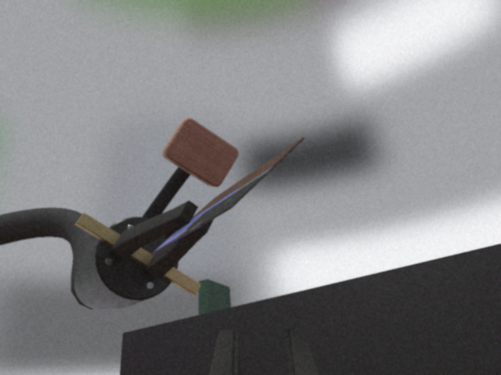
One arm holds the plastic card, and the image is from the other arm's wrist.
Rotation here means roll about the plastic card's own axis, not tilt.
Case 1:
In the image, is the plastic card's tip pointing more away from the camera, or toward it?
toward

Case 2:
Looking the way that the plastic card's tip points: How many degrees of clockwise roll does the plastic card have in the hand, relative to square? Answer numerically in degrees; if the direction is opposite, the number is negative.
-18

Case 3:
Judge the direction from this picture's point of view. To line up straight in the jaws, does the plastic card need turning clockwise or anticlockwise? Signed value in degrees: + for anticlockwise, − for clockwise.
+18

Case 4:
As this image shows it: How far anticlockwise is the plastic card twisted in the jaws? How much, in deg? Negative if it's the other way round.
-18

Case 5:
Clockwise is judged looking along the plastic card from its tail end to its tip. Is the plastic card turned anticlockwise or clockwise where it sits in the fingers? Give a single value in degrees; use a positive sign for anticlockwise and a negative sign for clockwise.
+18
